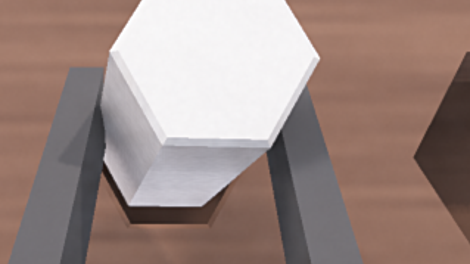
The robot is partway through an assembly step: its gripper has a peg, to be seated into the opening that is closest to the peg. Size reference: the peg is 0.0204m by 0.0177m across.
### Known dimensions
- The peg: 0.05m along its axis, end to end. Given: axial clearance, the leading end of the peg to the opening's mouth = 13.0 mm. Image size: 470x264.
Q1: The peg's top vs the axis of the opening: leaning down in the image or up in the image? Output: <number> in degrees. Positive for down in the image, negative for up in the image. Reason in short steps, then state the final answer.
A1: Tip at (165, 144)
50 mm back along its center line: (216, 54)
If it were straight, that would be at (155, 35)
The difference has a component of 17.3 px down in the image
At about 9.96 px/mm, that's 17.3 / 9.96 = 1.7 mm
Its top leans asin(1.7 / 50) = 2° that way, so its tip points up in the image
=> 2

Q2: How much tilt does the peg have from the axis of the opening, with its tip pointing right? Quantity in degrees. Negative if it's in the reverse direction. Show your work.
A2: Tip at (165, 144)
50 mm back along its center line: (216, 54)
If it were straight, that would be at (155, 35)
The difference has a component of 61.5 px right
At about 10.43 px/mm, that's 61.5 / 10.43 = 5.9 mm
Its top leans asin(5.9 / 50) = 7° that way, so its tip points left
=> -7

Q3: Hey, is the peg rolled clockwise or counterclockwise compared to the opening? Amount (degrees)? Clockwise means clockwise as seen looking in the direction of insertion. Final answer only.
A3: 0°

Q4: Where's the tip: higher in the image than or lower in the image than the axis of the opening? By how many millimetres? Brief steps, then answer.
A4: Tip at (165, 144), opening at (169, 157)
Gap along the axis ≈ 13.0 mm
Pushed straight in, it lands at (166, 161)
Its miss has a component of 4.4 px down in the image
Scale that way ≈ 6.37 px/mm
Offset = 4.4 / 6.37 = 0.7 mm
=> Lower, 0.7 mm

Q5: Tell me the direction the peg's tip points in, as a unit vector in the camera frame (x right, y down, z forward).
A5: [-0.12, 0.29, 0.95]

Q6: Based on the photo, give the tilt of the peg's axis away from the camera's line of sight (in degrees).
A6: 11°
